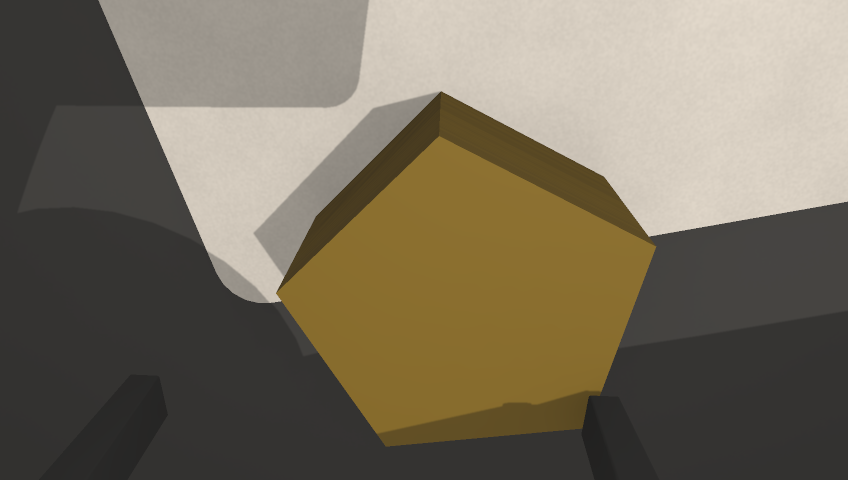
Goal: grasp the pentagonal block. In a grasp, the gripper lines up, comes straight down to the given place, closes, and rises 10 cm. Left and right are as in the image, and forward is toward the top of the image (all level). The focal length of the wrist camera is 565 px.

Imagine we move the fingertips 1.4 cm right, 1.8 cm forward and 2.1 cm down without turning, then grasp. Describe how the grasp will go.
It's held firmly, and lifts cleanly.
